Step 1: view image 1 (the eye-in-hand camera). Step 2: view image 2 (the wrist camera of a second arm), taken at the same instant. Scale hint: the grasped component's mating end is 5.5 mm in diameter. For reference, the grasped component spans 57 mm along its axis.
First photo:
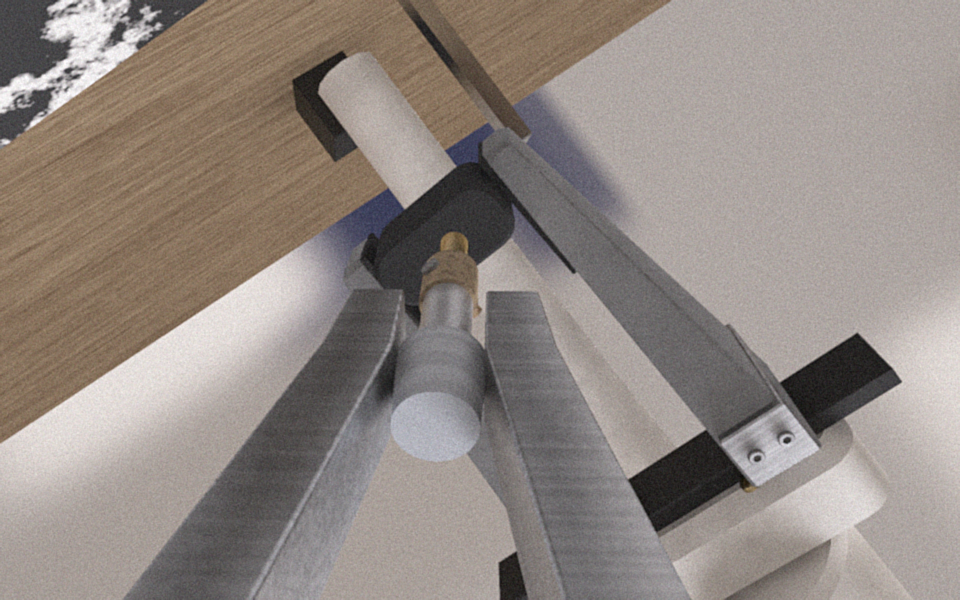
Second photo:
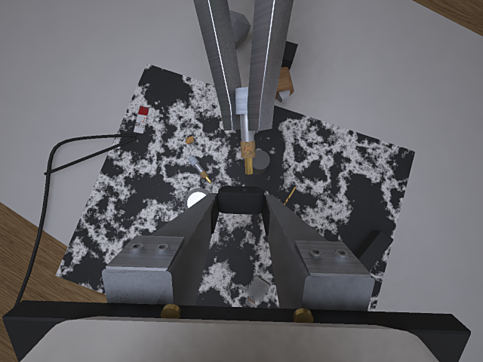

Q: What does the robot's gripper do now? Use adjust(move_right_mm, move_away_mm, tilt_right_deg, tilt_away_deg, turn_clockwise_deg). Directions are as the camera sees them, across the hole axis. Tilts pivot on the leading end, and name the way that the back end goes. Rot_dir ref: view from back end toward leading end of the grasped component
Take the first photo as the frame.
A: adjust(0.0, 5.6, 3, -4, 0)
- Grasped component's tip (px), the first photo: (454, 243)
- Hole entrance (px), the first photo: (454, 247)
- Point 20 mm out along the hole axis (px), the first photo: (455, 287)
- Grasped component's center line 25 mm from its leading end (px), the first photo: (447, 308)
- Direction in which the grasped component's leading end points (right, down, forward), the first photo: [0.02, -0.51, 0.86]
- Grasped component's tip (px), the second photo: (249, 173)
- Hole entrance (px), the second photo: (243, 190)
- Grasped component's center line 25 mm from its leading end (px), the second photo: (247, 138)
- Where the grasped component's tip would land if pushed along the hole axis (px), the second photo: (248, 188)
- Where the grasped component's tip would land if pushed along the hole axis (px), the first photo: (454, 223)
